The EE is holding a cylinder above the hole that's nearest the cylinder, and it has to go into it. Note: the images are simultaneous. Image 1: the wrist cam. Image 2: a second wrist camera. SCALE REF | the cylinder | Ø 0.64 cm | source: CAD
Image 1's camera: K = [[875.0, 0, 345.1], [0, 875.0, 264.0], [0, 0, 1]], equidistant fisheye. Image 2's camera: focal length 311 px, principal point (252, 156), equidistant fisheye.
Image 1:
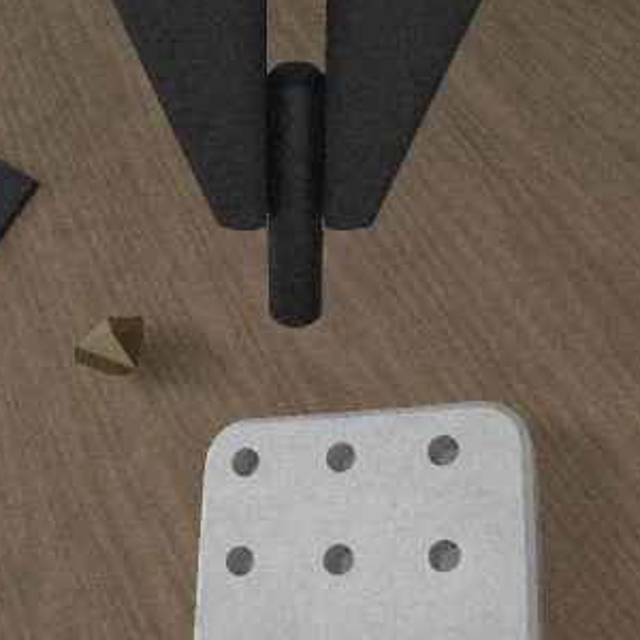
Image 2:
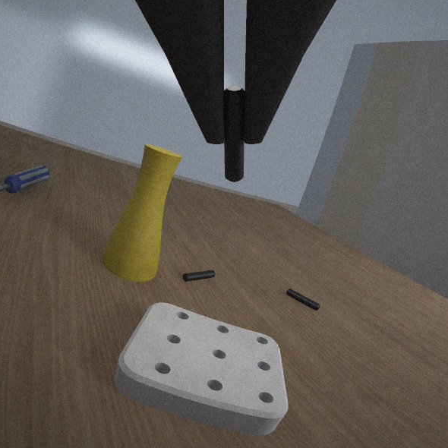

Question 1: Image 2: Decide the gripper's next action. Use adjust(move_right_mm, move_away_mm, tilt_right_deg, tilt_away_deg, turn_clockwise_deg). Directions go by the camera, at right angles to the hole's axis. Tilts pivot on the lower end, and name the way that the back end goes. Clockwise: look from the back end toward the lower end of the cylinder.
adjust(-1.9, -5.4, 16, 31, 0)
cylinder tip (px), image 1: (295, 318)
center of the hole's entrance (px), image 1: (443, 450)
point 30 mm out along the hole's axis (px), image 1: (410, 407)
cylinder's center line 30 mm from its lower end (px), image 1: (295, 85)
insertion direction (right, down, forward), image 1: [0.29, 0.45, 0.85]
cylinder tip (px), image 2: (234, 178)
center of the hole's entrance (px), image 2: (162, 368)
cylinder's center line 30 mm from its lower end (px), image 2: (234, 94)
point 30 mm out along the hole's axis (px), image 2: (180, 314)
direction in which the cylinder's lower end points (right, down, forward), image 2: [-0.03, 0.85, 0.53]
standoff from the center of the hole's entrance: 83.7 mm
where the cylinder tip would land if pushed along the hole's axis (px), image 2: (169, 361)
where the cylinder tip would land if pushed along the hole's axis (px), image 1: (434, 476)
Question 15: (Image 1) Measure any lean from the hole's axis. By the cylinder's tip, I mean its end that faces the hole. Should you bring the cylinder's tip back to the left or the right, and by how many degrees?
The right, 16°
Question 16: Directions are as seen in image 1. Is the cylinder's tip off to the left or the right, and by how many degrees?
The left, 16°
